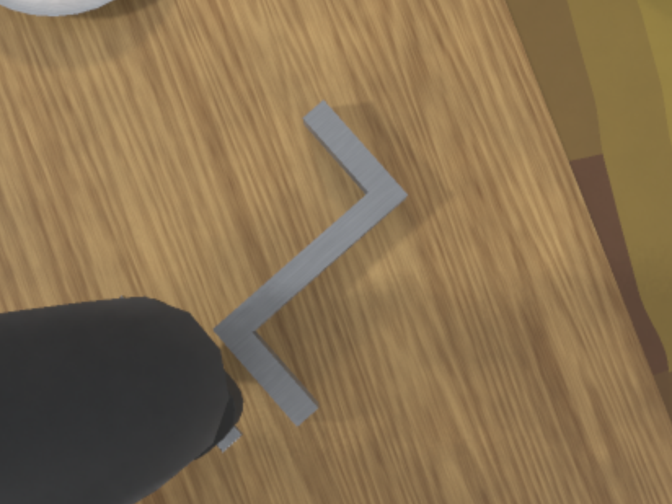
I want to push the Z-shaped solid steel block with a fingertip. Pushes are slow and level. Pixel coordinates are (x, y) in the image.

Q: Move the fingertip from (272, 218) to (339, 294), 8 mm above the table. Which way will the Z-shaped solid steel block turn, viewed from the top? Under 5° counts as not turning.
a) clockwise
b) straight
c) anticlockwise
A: b
